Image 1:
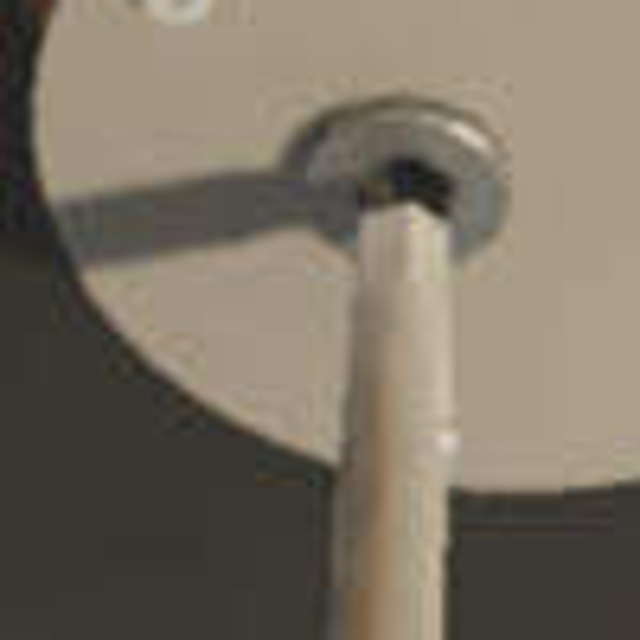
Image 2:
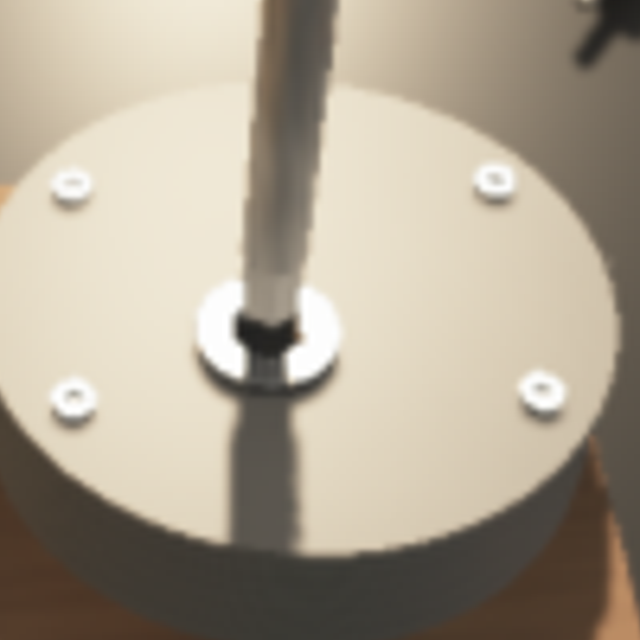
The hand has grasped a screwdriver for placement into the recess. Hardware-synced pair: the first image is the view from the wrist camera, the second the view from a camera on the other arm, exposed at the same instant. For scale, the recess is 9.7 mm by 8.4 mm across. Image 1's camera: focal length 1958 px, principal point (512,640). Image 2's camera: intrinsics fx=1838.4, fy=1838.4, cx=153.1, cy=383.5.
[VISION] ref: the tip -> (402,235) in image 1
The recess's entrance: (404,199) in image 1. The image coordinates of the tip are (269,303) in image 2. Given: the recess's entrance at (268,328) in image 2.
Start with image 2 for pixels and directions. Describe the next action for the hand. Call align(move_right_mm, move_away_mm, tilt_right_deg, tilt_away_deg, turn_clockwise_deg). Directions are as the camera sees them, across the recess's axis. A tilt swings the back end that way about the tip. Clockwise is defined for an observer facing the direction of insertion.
align(0.1, 0.0, 0, 0, 0)
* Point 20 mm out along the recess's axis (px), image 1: (397,357)
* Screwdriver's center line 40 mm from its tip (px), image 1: (386,584)
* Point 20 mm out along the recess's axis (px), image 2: (278,224)
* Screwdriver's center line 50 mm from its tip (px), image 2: (299,6)
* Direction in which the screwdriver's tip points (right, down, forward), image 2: [-0.02, 0.65, 0.76]
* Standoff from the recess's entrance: 5 mm
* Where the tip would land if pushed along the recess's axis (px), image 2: (267,328)
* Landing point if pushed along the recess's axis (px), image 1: (404,198)
